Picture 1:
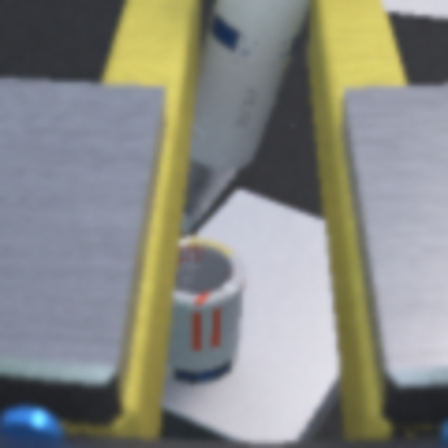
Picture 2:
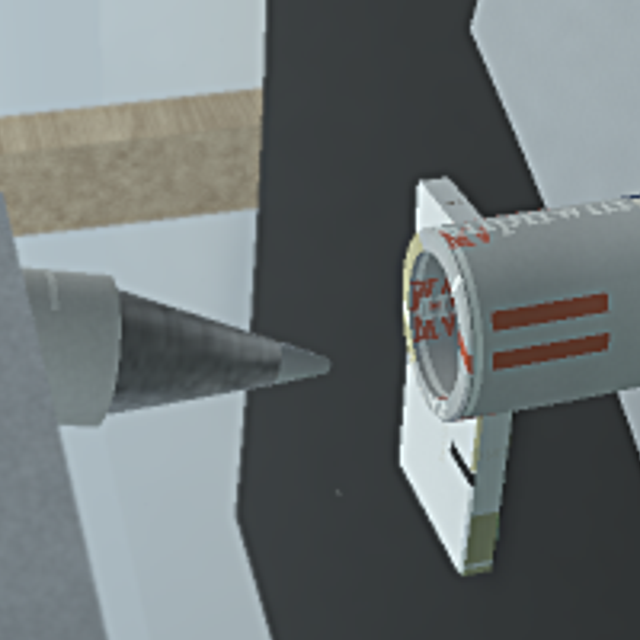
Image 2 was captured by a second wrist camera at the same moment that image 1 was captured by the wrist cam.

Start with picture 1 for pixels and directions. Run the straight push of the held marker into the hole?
No. Tilt the held marker's rear end 13 deg to the left, pivoting on its leading end. Shift the held marker 2.4 mm to the right and 0.8 mm further from the camera. Then slide it straight in.
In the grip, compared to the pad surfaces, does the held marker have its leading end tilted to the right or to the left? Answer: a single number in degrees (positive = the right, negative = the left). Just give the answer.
-16
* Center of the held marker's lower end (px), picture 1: (185, 230)
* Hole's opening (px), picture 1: (196, 268)
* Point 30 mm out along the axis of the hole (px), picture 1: (198, 161)
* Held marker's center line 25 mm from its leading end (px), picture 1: (216, 140)
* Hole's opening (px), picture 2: (433, 325)
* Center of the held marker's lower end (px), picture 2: (327, 365)
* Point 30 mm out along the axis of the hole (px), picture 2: (157, 364)
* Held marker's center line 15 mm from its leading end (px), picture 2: (191, 357)
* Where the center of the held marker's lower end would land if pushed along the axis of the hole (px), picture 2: (434, 349)
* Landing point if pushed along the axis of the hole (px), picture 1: (184, 270)
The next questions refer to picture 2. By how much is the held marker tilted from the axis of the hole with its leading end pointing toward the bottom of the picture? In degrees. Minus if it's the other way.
+11
